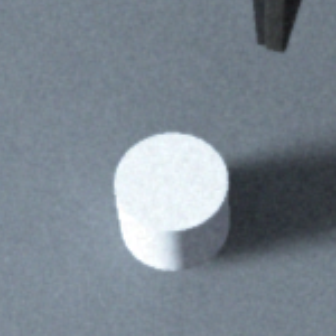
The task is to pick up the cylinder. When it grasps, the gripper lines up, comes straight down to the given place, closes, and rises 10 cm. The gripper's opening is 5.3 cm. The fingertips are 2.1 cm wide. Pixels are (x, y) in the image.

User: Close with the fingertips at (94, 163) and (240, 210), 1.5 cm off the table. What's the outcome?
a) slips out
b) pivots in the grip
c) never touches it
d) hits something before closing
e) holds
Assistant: e
